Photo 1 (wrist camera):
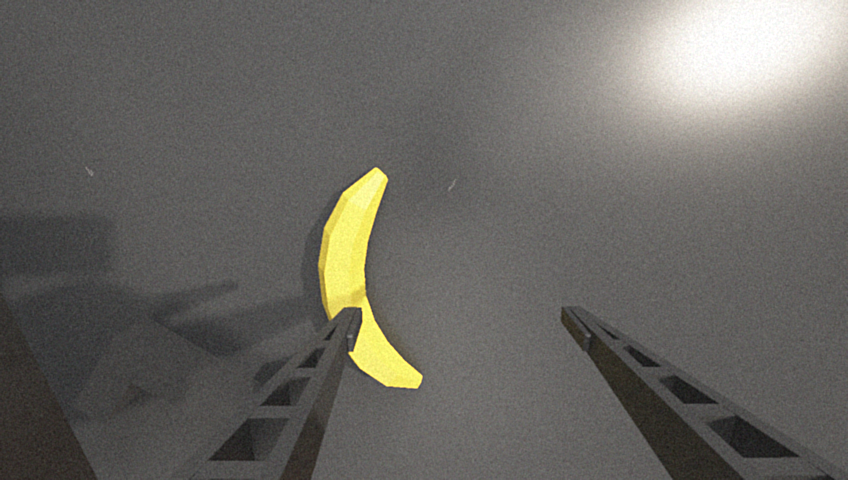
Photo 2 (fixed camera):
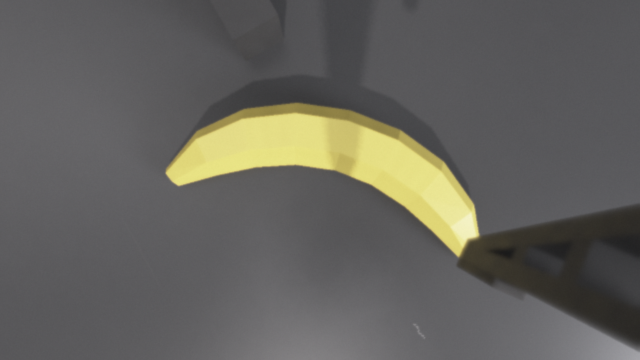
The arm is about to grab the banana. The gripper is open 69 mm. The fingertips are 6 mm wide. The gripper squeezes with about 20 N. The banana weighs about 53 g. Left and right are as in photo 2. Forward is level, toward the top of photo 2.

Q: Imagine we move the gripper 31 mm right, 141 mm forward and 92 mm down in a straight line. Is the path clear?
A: Yes.
